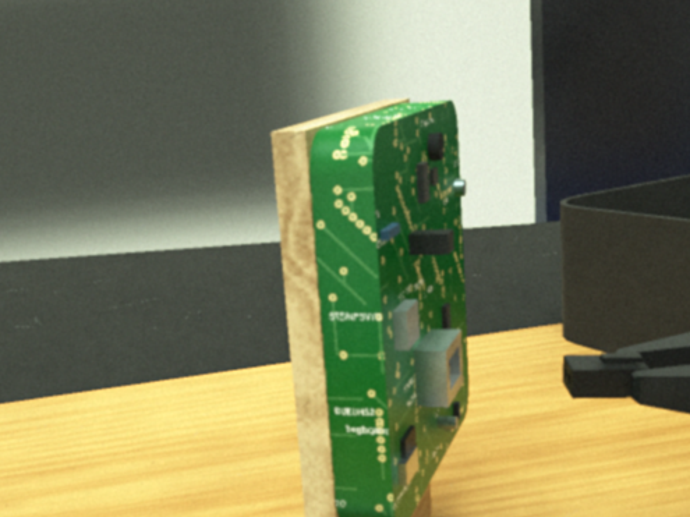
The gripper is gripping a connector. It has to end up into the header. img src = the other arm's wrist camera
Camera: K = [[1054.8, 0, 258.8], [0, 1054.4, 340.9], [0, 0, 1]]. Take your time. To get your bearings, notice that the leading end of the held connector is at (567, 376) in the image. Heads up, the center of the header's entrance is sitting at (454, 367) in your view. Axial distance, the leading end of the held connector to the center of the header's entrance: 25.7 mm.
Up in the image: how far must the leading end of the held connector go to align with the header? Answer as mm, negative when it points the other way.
+1.5

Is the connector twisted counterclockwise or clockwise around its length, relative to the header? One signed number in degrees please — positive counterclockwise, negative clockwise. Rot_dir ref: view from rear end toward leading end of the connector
0

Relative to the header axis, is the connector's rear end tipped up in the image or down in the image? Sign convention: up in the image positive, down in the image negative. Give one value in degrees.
+2

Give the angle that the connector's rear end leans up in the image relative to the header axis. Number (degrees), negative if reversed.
+2

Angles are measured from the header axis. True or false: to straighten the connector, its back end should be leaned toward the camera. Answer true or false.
true

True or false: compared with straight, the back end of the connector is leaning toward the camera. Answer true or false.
false

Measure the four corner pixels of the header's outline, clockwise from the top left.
(459, 345), (460, 374), (450, 390), (448, 360)

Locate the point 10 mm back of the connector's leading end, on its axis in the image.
(612, 375)

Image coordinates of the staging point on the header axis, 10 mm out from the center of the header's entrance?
(497, 368)

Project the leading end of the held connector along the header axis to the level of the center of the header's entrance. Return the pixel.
(453, 373)

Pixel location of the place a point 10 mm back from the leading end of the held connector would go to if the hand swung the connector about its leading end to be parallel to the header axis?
(613, 377)

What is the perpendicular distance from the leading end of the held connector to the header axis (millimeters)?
2.0 mm

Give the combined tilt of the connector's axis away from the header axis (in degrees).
17°
